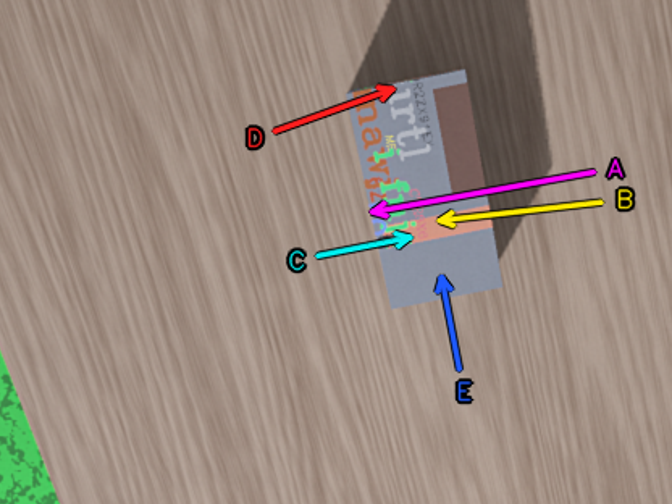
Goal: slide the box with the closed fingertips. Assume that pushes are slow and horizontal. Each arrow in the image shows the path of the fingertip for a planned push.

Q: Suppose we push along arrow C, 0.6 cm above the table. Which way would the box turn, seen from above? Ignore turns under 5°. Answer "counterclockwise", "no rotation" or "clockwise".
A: counterclockwise
